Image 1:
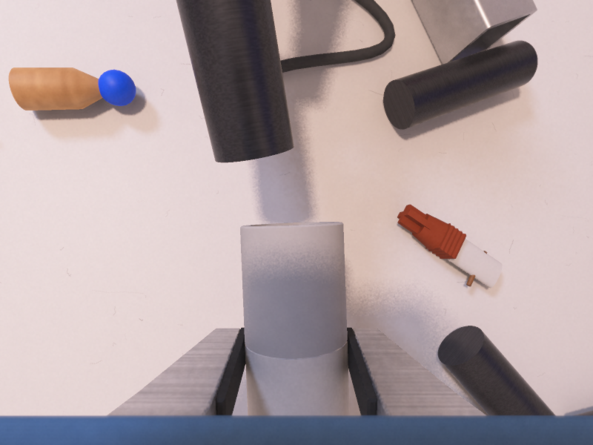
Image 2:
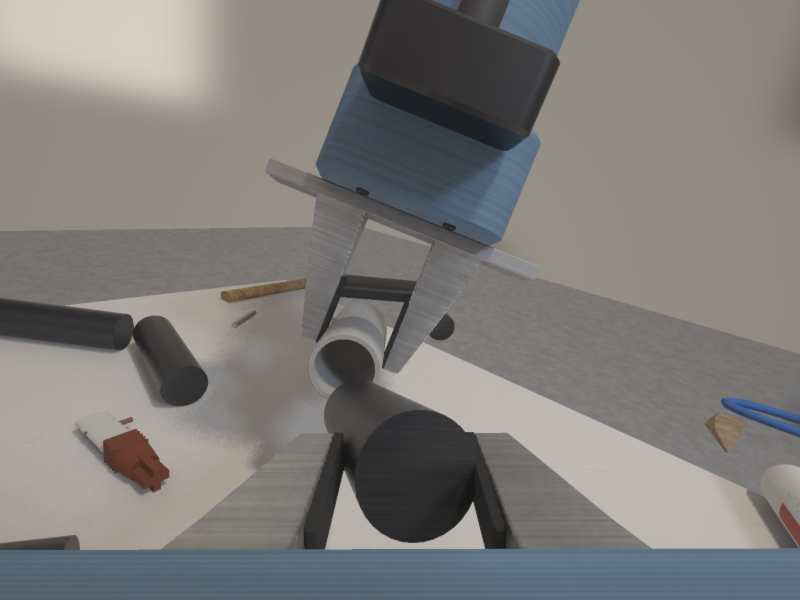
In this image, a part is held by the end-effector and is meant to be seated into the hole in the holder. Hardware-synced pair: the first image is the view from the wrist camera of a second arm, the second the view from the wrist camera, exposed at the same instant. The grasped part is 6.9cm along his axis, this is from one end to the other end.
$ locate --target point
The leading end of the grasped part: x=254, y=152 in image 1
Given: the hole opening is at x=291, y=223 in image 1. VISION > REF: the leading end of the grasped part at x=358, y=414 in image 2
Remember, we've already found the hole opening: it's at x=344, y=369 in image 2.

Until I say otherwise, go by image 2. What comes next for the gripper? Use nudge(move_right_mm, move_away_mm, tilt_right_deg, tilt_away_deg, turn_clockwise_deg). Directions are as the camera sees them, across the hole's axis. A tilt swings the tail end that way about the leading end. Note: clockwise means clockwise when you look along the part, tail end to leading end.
nudge(-8.7, -5.9, -9, 18, 0)
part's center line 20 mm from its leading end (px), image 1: x=238, y=71
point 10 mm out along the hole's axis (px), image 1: x=290, y=183
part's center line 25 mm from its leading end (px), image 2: x=372, y=428
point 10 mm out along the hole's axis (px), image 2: x=340, y=378
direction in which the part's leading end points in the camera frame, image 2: [-0.23, 0.09, 0.97]
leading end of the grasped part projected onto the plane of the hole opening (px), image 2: x=363, y=391
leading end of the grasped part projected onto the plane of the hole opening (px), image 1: x=257, y=224
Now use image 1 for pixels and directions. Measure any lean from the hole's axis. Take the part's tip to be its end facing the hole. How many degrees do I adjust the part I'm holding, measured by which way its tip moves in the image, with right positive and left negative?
-8.3°
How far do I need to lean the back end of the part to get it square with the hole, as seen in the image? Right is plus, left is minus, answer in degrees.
8.3°
